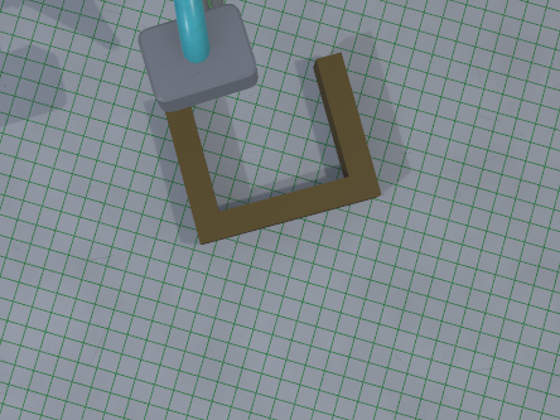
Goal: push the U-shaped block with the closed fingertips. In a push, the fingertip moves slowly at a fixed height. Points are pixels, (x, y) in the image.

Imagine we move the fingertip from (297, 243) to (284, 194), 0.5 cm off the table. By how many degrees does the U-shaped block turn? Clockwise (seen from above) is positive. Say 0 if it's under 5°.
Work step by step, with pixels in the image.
In the image, it goes mostly up.
The center of mass is at (275, 167).
The push's line passes through the center of mass.
Pushing up, through the center of mass, slides it with almost no turn.
Answer: 0
